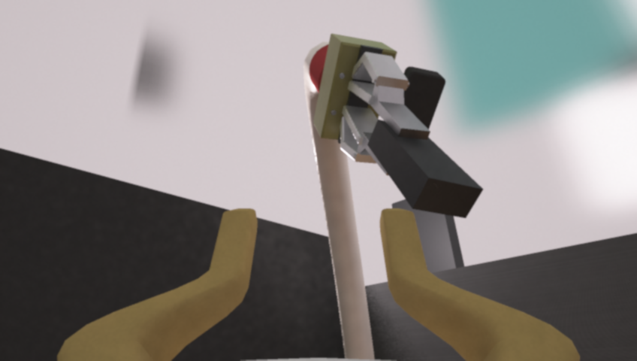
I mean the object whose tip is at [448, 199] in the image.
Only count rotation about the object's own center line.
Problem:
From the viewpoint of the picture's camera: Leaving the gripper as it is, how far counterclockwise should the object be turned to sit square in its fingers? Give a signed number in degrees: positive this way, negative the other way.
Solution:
7
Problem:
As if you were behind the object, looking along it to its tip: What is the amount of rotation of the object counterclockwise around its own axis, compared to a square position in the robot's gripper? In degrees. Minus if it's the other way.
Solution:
7
